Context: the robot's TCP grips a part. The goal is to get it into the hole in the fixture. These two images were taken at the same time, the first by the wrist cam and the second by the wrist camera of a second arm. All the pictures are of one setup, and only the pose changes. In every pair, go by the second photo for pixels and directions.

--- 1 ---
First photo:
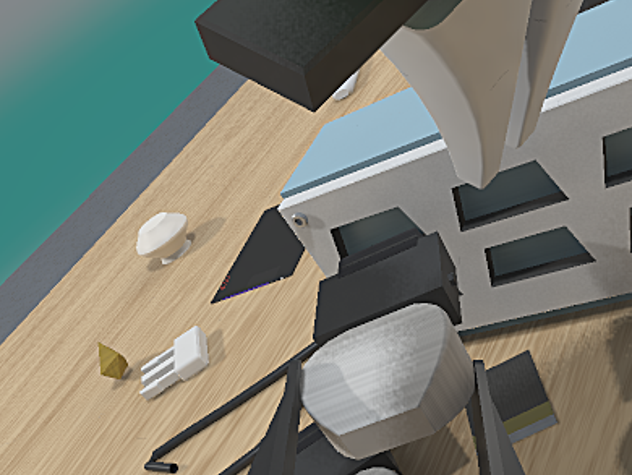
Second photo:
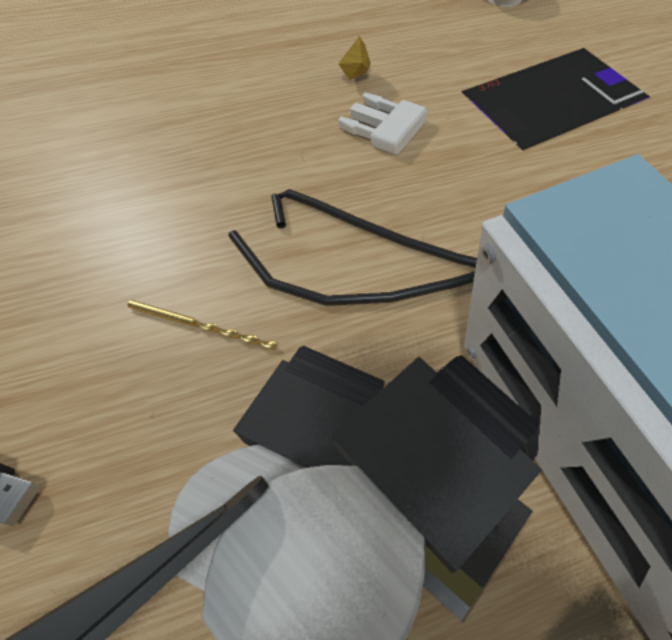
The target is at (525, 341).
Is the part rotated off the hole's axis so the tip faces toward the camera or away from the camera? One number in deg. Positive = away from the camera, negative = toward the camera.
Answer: 4.5
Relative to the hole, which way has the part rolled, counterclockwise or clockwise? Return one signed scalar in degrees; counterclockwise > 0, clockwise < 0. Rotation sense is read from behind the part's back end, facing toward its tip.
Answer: -3.5
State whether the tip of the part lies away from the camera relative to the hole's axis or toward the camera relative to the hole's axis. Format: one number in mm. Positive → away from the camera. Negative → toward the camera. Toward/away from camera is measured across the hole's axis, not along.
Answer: -3
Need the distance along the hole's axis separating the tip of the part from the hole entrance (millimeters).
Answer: 14 mm

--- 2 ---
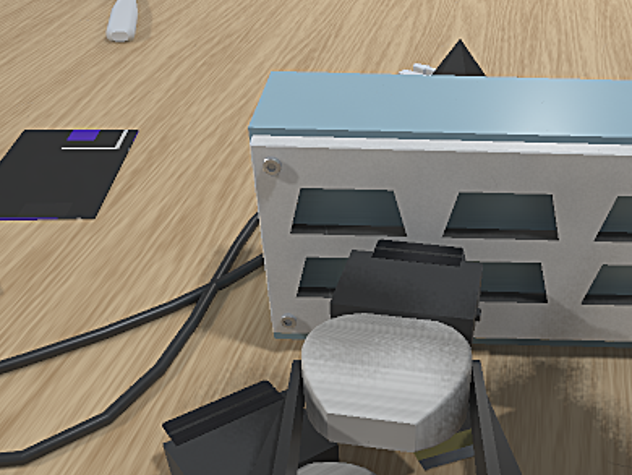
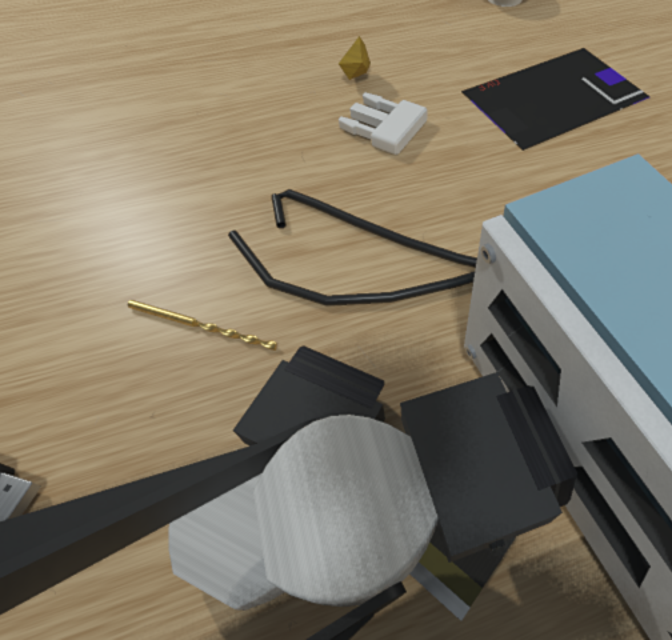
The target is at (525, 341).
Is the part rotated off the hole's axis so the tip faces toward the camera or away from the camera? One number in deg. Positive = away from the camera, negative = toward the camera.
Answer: -2.3
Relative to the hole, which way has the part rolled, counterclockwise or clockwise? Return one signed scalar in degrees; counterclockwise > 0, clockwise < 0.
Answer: 0.0
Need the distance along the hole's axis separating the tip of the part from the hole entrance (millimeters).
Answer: 4 mm

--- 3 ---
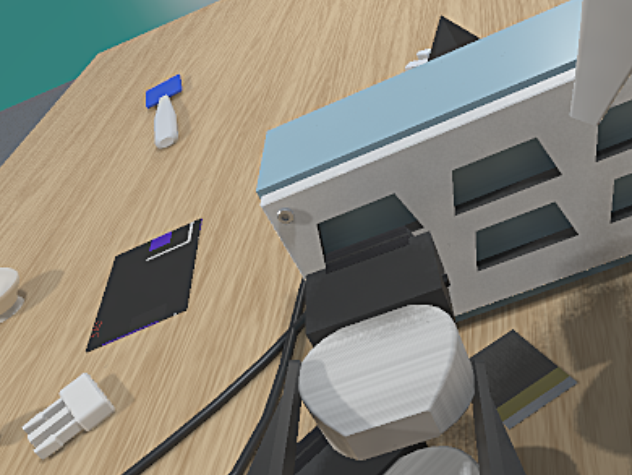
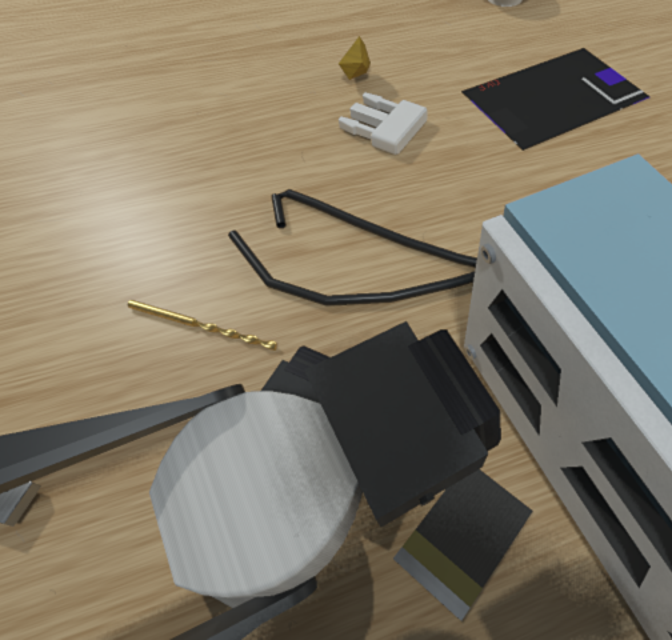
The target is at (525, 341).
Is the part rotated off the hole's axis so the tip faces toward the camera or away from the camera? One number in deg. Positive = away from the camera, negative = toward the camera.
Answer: -0.9
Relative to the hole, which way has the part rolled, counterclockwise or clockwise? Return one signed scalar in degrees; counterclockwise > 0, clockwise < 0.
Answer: -2.2
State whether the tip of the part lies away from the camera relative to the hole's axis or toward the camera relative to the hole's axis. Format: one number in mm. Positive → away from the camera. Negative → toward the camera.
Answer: -1
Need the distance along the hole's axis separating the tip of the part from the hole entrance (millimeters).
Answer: 17 mm

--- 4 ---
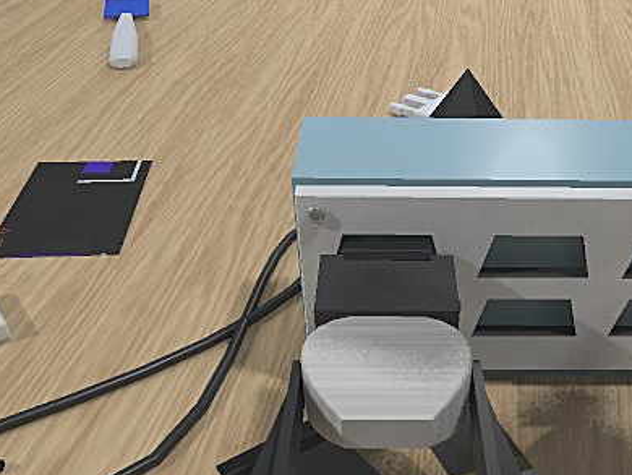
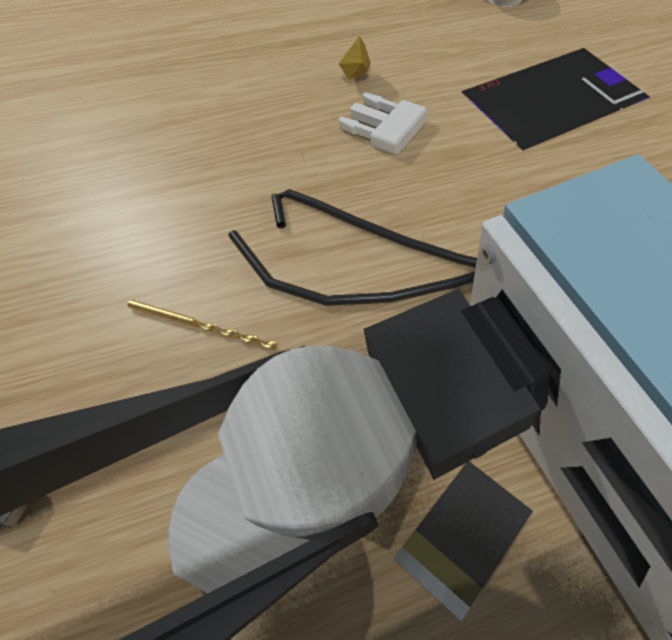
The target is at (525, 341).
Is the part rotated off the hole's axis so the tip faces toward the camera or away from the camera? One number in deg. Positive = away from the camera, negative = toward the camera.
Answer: 0.0
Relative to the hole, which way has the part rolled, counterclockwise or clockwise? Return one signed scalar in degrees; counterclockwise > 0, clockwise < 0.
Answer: 0.0
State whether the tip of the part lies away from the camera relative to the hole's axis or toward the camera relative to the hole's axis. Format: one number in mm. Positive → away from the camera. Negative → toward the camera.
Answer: 0
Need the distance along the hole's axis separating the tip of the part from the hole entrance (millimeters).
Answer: 2 mm

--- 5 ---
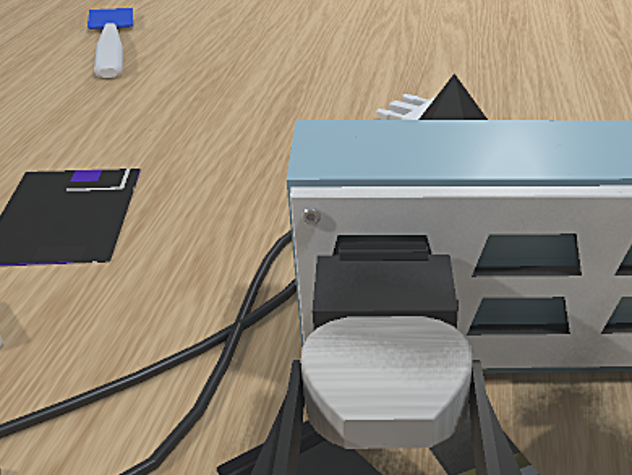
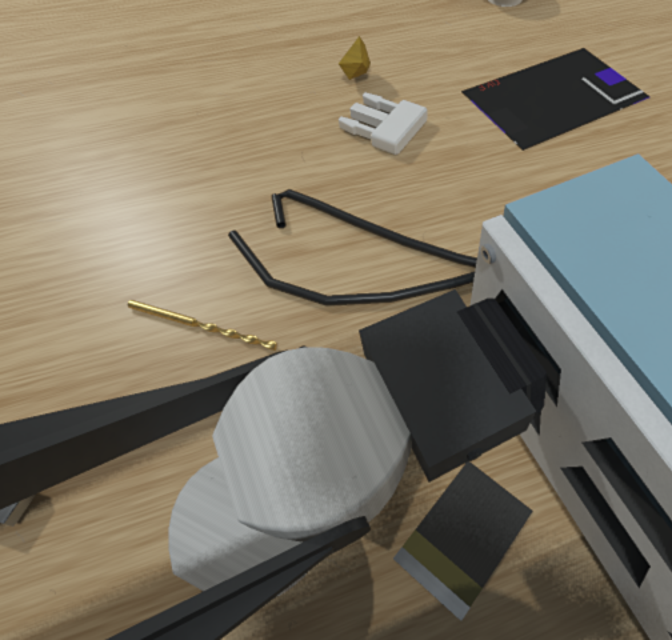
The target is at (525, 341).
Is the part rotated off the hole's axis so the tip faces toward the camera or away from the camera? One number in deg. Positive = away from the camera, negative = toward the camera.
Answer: -0.7
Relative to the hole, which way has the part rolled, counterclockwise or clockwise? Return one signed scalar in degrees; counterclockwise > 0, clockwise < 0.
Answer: 0.0
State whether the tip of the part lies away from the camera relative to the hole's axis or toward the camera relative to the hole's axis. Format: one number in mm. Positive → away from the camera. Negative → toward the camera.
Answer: -1
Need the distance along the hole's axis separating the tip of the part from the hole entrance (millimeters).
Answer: 3 mm

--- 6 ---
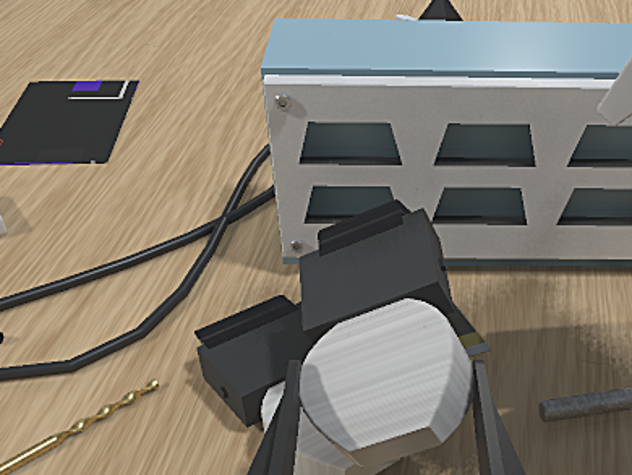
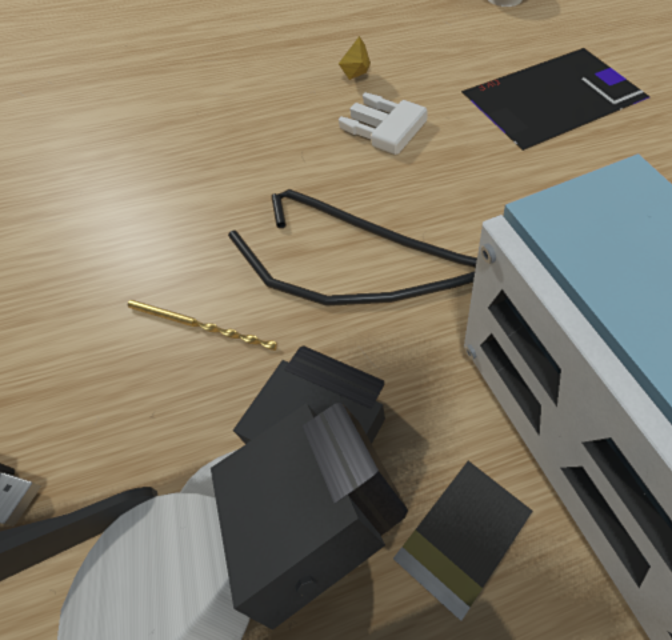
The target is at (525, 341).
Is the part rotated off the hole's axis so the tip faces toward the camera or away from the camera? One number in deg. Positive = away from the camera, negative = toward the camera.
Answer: -7.6
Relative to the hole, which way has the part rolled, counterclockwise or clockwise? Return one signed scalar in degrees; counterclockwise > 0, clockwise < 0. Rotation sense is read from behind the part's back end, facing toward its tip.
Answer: 24.0
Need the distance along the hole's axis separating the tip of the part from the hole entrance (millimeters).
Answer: 45 mm
